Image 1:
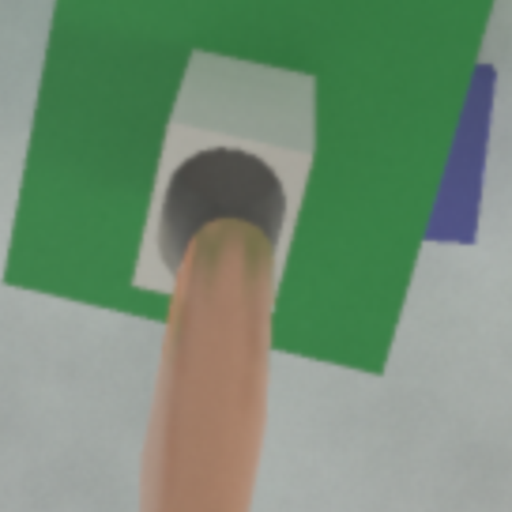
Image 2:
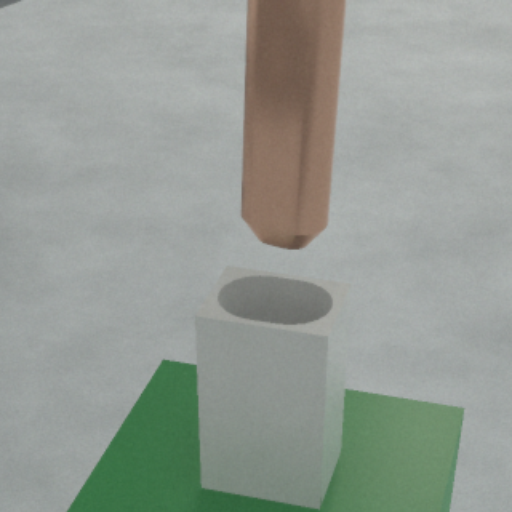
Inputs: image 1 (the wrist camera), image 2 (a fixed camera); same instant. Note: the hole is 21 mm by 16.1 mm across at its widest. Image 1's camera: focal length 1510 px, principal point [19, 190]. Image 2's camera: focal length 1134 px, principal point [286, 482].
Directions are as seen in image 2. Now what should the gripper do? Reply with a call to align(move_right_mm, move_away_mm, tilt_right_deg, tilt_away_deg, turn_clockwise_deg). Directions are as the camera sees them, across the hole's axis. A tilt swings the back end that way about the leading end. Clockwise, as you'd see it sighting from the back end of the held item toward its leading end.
align(-1.2, -1.2, -2, -1, -9)
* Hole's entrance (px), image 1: [220, 221]
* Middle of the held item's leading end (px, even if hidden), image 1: [224, 261]
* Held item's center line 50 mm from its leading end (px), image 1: [199, 470]
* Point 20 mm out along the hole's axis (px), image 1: [210, 279]
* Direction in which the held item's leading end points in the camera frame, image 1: [0.17, -0.36, 0.92]
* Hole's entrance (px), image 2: [275, 299]
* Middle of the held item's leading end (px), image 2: [283, 239]
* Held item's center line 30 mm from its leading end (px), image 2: [292, 66]
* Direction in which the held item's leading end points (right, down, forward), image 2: [-0.05, 0.78, 0.62]
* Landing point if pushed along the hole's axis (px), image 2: [282, 296]
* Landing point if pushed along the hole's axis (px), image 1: [230, 230]
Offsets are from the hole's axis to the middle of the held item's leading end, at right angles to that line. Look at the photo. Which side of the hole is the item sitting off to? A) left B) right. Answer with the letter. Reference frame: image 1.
B
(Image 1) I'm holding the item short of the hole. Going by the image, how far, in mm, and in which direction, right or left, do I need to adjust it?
1.4 mm, left
